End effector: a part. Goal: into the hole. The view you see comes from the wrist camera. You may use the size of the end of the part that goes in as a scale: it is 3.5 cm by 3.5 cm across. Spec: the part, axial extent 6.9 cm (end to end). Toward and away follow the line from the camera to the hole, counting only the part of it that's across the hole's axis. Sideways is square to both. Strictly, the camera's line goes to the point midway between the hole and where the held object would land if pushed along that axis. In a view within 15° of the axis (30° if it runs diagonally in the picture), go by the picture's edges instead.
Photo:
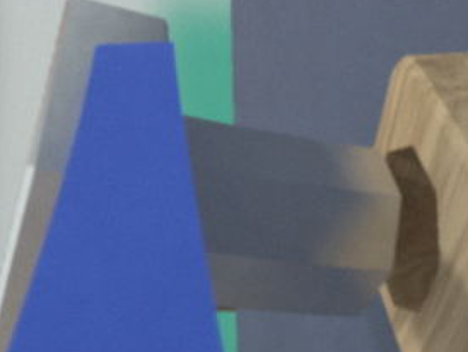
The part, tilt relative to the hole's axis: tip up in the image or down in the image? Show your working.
Tip at x=359, y=233
50 mm back along its center line: x=121, y=197
If it were straight, that would be at x=113, y=239
The difference has a component of 40.8 px up in the image
At about 4.96 px/mm, that's 40.8 / 4.96 = 8.2 mm
Its back end leans asin(8.2 / 50) = 9° that way, so its tip points down in the image
So: Down

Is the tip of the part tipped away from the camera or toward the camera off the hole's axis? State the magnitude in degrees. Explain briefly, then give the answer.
If it were straight, the part would be seen about 72° from end-on
It's seen about 63° from end-on
Its back end leans 72 - 63 = 9° toward the camera, so its tip points away from the camera
So: Away, 9°
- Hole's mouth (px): x=403, y=229
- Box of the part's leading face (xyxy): [323, 156, 401, 310]
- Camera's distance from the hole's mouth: 15.6 cm
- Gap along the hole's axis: 9.9 mm
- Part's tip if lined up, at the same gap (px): x=359, y=233
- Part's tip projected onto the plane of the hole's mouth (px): x=403, y=229
